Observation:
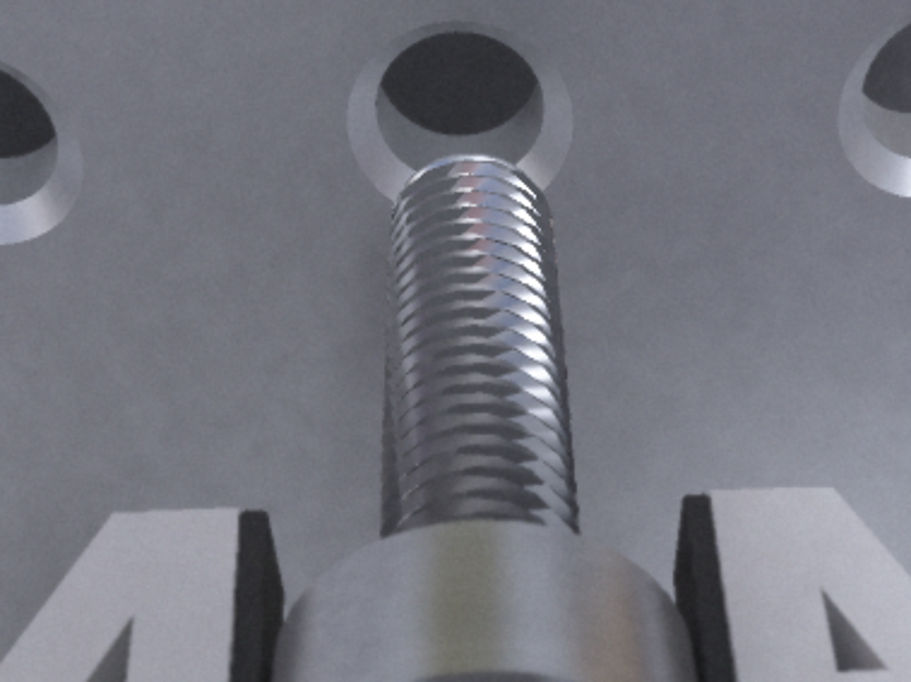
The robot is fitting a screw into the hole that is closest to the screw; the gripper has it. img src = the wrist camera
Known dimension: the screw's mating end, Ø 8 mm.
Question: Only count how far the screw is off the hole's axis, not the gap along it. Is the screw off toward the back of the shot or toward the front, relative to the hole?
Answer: Toward the back

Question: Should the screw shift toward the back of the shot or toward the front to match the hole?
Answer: Toward the front

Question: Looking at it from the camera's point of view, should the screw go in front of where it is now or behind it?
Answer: front

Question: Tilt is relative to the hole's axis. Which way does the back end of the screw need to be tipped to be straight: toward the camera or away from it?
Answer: The back end needs to be tipped away from the camera.
